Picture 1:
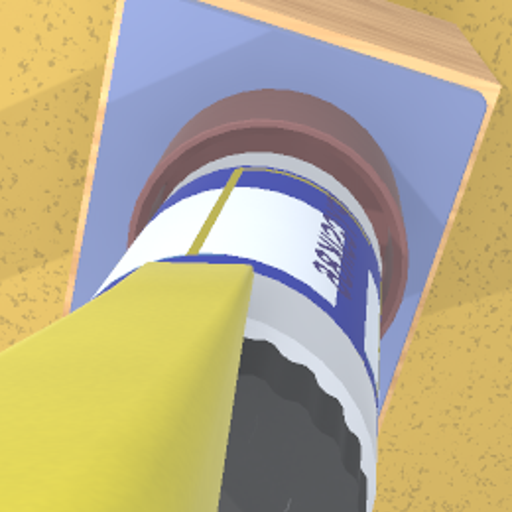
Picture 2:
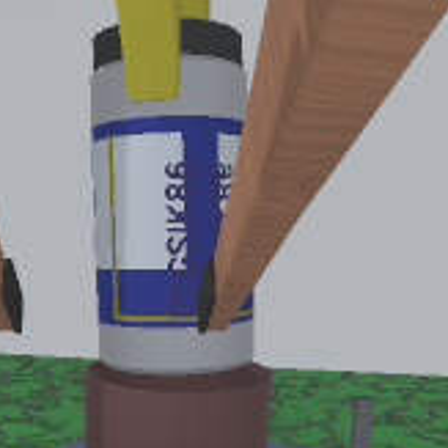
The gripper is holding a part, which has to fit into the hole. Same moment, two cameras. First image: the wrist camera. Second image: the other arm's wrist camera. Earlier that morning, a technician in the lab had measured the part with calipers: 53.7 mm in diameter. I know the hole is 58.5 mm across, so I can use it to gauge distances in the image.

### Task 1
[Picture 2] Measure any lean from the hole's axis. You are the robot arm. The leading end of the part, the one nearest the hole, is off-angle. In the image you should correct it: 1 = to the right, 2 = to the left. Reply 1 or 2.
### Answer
2
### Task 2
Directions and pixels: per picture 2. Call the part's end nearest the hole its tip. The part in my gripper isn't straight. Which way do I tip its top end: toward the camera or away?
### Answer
Toward the camera.
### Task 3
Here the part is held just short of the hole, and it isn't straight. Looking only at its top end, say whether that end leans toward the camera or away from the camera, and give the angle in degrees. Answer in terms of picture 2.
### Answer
Away from the camera, 2°
